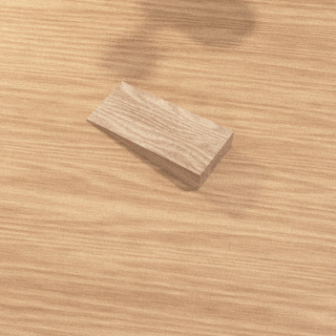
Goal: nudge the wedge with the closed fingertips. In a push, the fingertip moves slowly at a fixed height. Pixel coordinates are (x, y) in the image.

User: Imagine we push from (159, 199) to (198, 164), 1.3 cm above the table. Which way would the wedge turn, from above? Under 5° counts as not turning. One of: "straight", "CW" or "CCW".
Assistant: CCW
